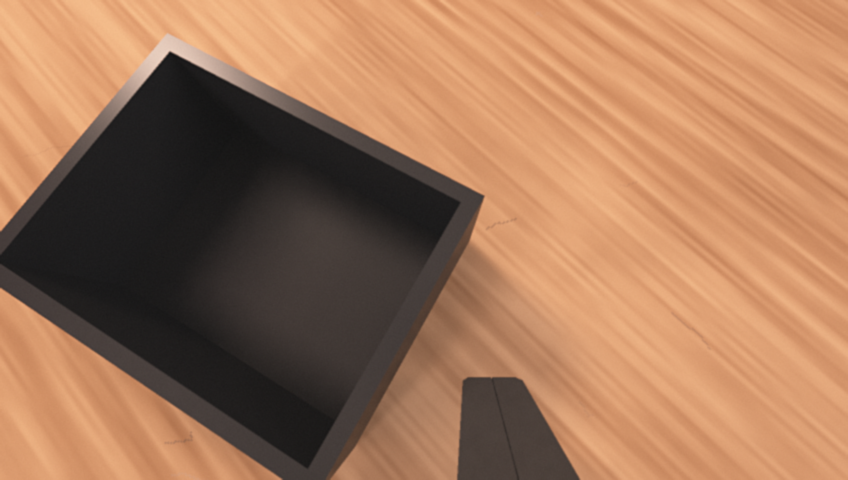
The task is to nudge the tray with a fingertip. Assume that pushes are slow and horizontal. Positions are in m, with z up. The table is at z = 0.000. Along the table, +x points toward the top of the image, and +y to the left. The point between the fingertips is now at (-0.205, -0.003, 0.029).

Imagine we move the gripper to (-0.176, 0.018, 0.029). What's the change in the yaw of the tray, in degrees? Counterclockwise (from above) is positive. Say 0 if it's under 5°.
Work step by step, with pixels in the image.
The push goes from (491, 384) to (400, 260).
In the image, it goes mostly up.
The center of mass is at (272, 255). Projected to the push's height, it's at (253, 244).
The push's line passes right of the center of mass.
Pushing up, right of the center of mass, turns it counterclockwise.
Answer: 10

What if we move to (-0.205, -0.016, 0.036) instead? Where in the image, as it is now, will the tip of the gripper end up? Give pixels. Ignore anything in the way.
(551, 387)
